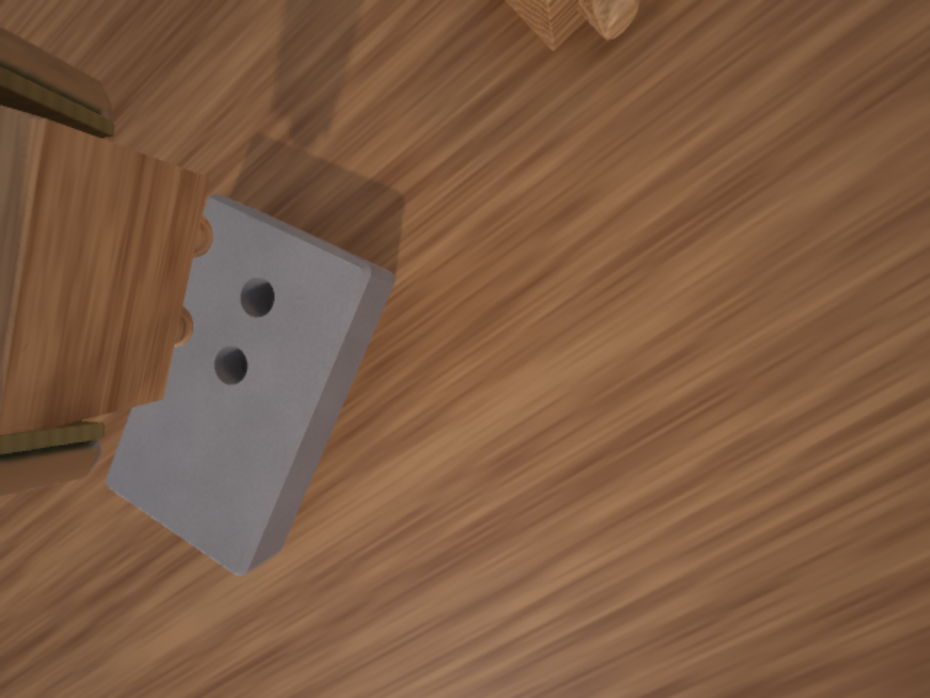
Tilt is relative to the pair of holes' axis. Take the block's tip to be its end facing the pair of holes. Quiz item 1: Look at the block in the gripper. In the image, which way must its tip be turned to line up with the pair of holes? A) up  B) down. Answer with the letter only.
B
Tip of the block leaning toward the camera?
No
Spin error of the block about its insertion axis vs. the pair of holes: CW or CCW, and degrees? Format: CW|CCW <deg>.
CCW 6.8
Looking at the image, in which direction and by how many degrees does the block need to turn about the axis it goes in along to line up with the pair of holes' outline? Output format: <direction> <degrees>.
clockwise 6.8
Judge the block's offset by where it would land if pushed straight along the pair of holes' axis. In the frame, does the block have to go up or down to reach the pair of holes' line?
It has to go down in the frame.
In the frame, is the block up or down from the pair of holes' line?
It's up from the line in the frame.
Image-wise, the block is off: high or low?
High
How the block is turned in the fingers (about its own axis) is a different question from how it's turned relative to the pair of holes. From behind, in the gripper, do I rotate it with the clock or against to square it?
against
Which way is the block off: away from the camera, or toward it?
toward
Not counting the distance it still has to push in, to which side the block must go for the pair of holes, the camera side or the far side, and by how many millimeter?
To the far side, 3.3 mm.
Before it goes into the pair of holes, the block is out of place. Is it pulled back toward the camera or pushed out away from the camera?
Pulled back
